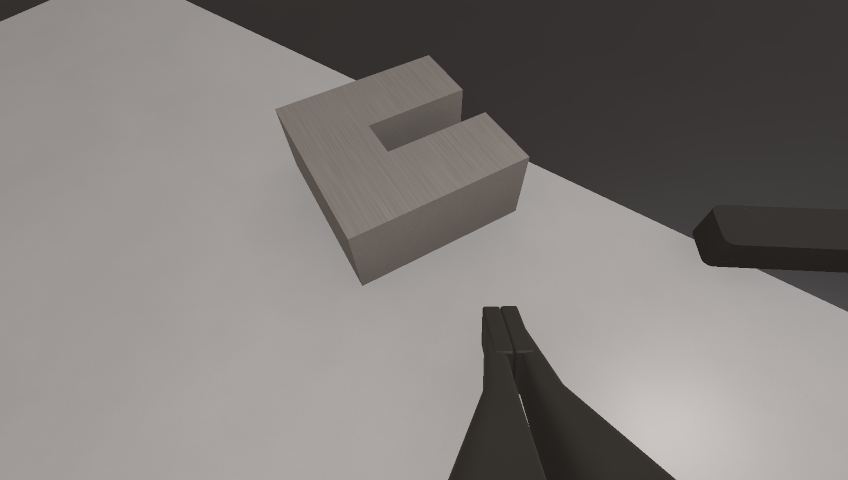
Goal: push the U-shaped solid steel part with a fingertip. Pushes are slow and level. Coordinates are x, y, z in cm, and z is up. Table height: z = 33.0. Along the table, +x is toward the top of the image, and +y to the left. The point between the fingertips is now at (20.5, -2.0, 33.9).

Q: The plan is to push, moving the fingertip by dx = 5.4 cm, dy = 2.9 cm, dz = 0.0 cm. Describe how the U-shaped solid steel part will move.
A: It slides along with almost no turn.
